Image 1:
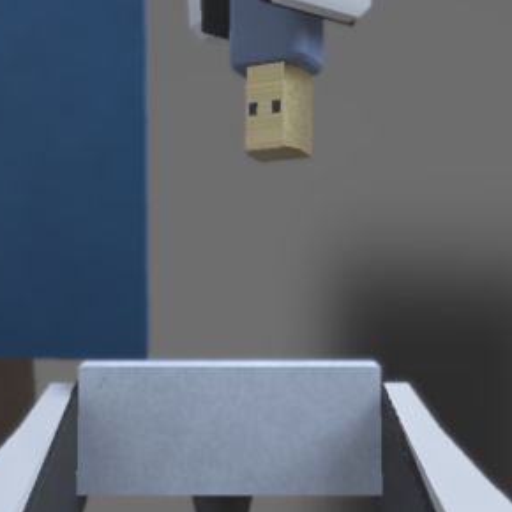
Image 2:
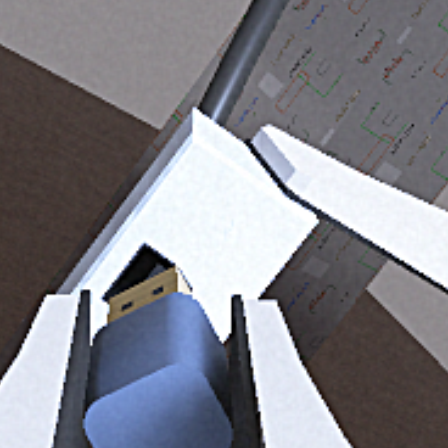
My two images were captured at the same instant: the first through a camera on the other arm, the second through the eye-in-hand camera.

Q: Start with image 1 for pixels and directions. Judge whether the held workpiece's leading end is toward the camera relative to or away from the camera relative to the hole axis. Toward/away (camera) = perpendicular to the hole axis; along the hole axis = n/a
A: away
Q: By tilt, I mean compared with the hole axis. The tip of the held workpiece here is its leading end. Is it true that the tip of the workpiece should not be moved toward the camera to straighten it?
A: No
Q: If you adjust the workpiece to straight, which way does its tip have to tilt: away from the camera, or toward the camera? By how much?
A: Toward the camera, 2 degrees
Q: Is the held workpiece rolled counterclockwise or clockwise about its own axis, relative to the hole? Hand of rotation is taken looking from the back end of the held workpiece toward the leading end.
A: clockwise
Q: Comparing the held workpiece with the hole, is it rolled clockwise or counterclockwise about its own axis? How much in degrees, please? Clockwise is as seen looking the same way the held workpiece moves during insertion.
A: clockwise, 27 degrees
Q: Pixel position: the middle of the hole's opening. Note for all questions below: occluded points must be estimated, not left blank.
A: [222, 368]
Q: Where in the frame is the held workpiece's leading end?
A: [275, 154]
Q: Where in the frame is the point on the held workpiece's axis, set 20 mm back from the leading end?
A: [277, 15]
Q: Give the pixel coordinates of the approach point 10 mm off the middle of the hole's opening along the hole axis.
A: [222, 294]
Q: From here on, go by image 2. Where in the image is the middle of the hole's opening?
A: [150, 289]
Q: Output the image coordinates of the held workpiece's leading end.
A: [158, 310]
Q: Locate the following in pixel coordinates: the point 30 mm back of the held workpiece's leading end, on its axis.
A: [158, 424]
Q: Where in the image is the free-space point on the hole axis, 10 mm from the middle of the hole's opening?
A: [146, 315]
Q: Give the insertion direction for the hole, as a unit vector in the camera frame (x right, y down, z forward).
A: [0.04, -0.27, 0.96]
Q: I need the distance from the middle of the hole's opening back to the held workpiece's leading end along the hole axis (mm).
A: 30.0 mm
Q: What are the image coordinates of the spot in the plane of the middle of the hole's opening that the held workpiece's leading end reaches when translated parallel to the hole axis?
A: [167, 233]
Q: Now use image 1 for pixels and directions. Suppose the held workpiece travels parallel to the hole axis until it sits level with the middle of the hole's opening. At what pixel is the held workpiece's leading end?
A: [276, 370]
